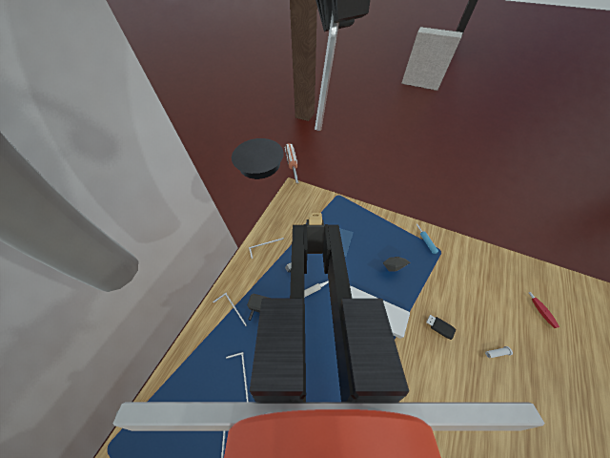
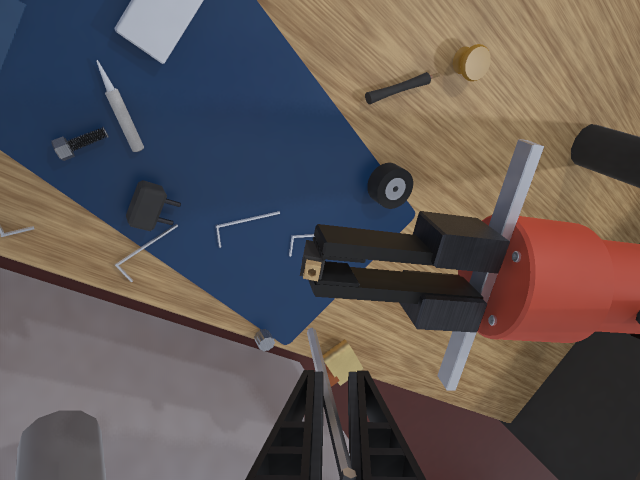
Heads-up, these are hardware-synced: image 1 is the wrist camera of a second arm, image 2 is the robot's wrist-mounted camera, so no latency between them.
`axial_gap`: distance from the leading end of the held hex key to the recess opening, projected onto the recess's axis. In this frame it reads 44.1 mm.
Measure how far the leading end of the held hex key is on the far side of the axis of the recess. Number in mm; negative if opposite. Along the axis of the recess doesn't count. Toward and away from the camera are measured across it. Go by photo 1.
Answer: -2.0

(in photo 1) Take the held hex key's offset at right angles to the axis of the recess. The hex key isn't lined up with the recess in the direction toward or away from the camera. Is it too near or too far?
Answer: Too near

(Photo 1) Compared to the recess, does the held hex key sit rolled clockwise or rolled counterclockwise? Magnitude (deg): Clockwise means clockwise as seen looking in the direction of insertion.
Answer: Unclear from this view: somewhere between 23 deg clockwise and 12 deg counterclockwise. A closer look or another angle would help.

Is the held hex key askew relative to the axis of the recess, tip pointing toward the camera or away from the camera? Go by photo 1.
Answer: away

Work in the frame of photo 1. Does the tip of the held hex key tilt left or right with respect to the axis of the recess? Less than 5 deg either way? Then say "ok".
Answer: left

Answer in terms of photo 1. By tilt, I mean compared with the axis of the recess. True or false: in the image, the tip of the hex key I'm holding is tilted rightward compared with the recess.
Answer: False
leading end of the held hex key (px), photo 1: (318, 129)
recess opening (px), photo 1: (315, 214)
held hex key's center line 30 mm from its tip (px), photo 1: (331, 47)
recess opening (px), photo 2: (311, 272)
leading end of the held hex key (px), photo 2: (311, 331)
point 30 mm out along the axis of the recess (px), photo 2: (307, 308)
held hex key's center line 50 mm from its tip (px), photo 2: (334, 426)
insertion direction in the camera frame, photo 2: [0.03, -0.36, 0.93]
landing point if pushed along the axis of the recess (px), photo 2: (316, 274)
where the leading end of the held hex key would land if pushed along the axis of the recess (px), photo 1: (315, 216)
